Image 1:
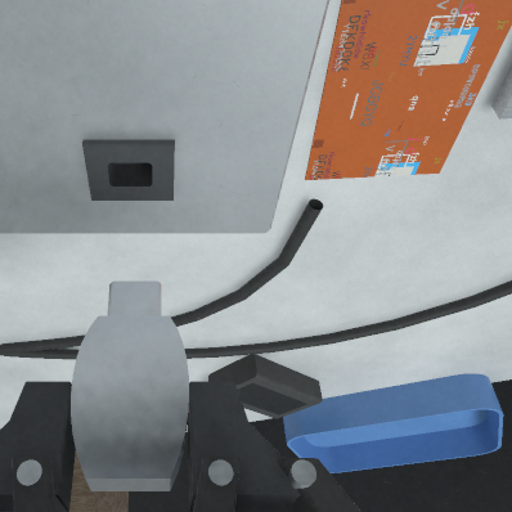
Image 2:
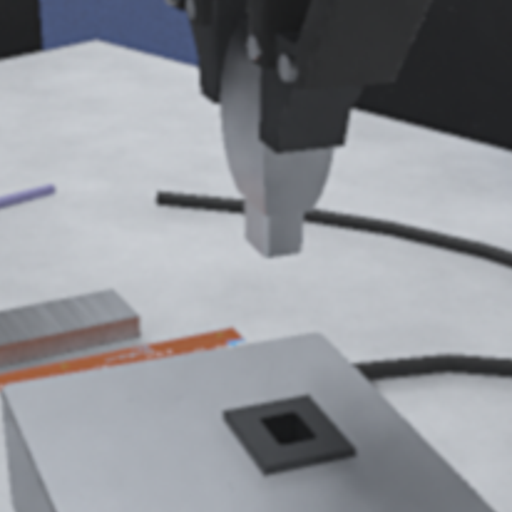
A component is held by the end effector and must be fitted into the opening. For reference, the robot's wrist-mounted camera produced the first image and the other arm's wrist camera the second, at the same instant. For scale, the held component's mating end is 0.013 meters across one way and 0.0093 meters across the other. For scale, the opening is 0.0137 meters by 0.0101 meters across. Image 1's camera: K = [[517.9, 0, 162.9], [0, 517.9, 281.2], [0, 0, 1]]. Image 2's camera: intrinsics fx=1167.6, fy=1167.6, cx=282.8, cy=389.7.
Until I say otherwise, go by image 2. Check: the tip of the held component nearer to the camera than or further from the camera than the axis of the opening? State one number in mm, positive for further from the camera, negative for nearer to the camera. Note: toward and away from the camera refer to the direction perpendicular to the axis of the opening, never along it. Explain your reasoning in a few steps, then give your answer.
Image 2: tip at (272, 245), opening at (287, 428)
Image 1: tip at (136, 291), opening at (130, 175)
Let g be the gap along the axis, d the offset away from image 2's camera, and s the offset to the right in image 2
s ≈ -4.9 mm
In image 2 it looks 40.2 mm out along the axis: 0.85 g + 0.53 d + 0.01 s = 40.2
In image 1 it looks 3.0 mm across the axis (right is positive): 0.95 d - 0.32 s = 3.0
Solving: g = 46.4 mm, d = 1.5 mm
Answer: +1.5
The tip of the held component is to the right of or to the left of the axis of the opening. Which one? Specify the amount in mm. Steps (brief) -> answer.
Tip at (272, 245), opening at (287, 428)
Gap along the axis ≈ 46.4 mm
Pushed straight in, it lands at (267, 424)
Its miss has a component of 20.4 px to the left
Scale that way ≈ 4.15 px/mm
Offset = 20.4 / 4.15 = 4.9 mm
Answer: 4.9 mm left
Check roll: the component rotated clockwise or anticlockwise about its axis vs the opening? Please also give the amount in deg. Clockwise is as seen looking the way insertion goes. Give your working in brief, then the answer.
Across its tip, its midline runs from (254, 248) to (291, 243)
Matched to the opening, that would run from (254, 248) to (291, 243)
So it's rolled about 0°
Answer: 0°
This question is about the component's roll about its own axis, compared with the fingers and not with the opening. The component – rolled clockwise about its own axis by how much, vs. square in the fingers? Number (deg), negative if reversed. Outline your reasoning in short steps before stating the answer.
Across its tip, its midline runs from (254, 248) to (291, 243)
Square in the fingers, that would run from (254, 248) to (291, 243)
So it's rolled about 0°
Answer: 0
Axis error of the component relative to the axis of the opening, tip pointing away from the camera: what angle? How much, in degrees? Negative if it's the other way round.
0
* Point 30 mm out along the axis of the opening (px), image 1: (126, 250)
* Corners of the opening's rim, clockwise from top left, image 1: (107, 162), (152, 162), (152, 186), (110, 186)
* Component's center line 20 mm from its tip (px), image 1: (133, 362)
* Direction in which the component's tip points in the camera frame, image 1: [0.00, -0.82, 0.58]
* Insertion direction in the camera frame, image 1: [0.00, -0.82, 0.58]
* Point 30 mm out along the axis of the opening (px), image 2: (292, 316)
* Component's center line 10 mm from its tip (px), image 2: (274, 203)
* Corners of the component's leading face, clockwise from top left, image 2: (243, 238), (280, 233), (302, 253), (264, 259)
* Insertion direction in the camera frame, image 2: [-0.03, 0.87, 0.50]
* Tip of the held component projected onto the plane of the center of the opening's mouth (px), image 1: (140, 165)
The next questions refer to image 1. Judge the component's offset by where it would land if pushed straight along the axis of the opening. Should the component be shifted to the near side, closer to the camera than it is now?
No
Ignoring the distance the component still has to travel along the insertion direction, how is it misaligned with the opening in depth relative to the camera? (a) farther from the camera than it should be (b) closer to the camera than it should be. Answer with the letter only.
b
